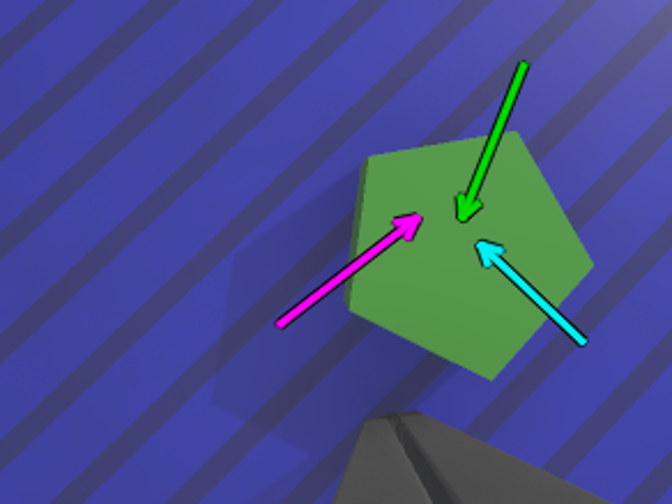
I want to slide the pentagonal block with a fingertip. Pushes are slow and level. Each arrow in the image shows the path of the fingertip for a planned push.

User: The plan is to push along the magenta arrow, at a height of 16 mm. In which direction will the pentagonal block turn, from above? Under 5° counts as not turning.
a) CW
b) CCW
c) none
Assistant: a
